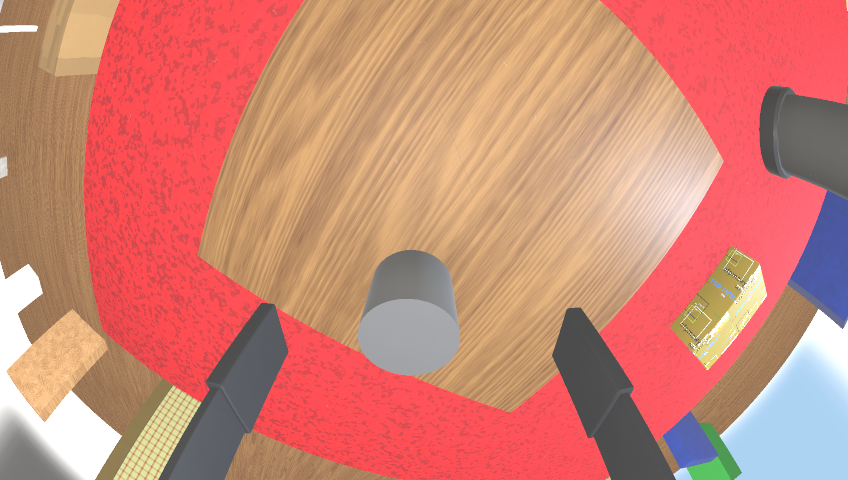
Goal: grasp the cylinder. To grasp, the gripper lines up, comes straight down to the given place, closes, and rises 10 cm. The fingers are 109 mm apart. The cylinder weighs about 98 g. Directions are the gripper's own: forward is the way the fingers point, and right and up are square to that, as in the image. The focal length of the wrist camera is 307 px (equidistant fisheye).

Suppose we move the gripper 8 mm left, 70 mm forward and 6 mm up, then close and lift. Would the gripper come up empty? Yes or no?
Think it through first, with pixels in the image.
Open fingertips: [314, 243] and [503, 246]
Their height above the table: 12 mm
Way in: clear.
The fingers overlap it by 42 mm from their tips.
They only catch its edge, so the first finger pushes it aside.
Answer: Yes

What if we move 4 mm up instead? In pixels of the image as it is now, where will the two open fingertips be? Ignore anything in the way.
[280, 322] and [560, 326]

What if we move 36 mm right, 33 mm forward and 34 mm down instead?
[384, 344] and [579, 338]

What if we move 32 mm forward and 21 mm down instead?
[314, 323] and [527, 326]

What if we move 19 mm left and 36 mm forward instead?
[276, 282] and [496, 288]

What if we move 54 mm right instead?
[420, 337] and [656, 321]

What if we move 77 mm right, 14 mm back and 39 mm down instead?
[473, 425] and [669, 389]

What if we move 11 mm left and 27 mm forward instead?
[283, 292] and [517, 298]

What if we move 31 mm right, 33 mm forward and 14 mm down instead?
[373, 313] and [582, 310]
